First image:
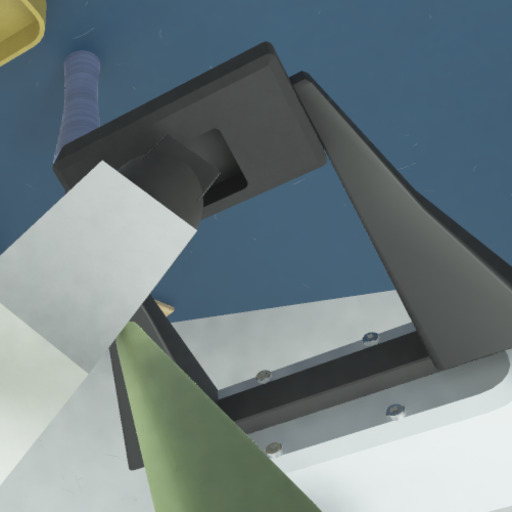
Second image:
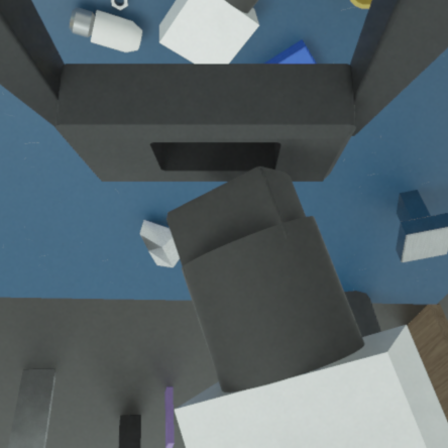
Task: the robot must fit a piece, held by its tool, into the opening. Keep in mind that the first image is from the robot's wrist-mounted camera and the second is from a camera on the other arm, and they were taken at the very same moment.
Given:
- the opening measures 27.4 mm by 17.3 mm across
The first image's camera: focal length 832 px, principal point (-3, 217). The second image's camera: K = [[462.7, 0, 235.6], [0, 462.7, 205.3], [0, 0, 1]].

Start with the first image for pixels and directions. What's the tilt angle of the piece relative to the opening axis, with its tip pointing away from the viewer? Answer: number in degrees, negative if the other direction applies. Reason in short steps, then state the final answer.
Tip at (168, 187)
50 mm back along its center line: (73, 295)
If it were straight, that would be at (155, 282)
The difference has a component of 31.2 px away from the viewer
At about 4.56 px/mm, that's 31.2 / 4.56 = 6.8 mm
Its rear end leans asin(6.8 / 50) = 8° that way, so its tip points toward the viewer
=> -8

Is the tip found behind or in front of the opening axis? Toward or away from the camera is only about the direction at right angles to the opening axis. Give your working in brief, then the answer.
The first image: tip at (168, 187), opening at (182, 180)
The second image: tip at (227, 192), opening at (216, 157)
Let g be the gap along the axis, d the offset away from the first image's camera, and s the offset to the right in the first image
s ≈ -3.1 mm
In the first image it looks 2.0 mm out along the axis: 0.35 g + 0.94 d + 0.02 s = 2.0
In the second image it looks 7.7 mm out along the axis: 0.93 g - 0.32 d - 0.19 s = 7.7
Solving: g = 7.4 mm, d = -0.6 mm
=> in front

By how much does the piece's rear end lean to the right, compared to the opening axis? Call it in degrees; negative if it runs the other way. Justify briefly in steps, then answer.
Tip at (168, 187)
50 mm back along its center line: (73, 295)
If it were straight, that would be at (155, 282)
The difference has a component of 81.3 px to the left
At about 5.21 px/mm, that's 81.3 / 5.21 = 15.6 mm
Its rear end leans asin(15.6 / 50) = 18° that way, so its tip points to the right
=> -18

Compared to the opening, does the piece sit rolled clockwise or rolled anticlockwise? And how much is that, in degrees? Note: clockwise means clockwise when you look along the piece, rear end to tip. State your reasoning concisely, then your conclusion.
Across its tip, its midline runs from (144, 169) to (193, 205)
Matched to the opening, that would run from (155, 161) to (182, 213)
So it's rolled about 30° anticlockwise
=> 30° anticlockwise

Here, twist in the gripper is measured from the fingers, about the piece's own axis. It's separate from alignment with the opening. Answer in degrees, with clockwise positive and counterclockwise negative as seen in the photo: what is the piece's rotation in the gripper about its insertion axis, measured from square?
+28°

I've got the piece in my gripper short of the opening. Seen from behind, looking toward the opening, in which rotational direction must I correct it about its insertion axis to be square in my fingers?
Counter-clockwise
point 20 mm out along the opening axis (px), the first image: (179, 211)
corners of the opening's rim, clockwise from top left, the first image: (117, 175), (217, 126), (250, 186), (150, 231)
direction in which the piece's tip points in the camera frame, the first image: [0.53, -0.46, 0.72]
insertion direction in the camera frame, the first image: [0.23, -0.39, 0.89]
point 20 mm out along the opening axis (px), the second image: (215, 245)
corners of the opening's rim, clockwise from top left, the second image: (148, 142), (281, 142), (275, 171), (161, 171)
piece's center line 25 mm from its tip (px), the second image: (266, 299)
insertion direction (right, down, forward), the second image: [0.00, -0.96, 0.27]
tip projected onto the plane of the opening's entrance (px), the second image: (227, 161)
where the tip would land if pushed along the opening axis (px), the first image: (170, 177)

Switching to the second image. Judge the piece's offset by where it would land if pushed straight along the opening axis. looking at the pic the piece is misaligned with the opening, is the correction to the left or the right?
to the left

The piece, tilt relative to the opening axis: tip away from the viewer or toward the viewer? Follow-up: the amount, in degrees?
3° toward
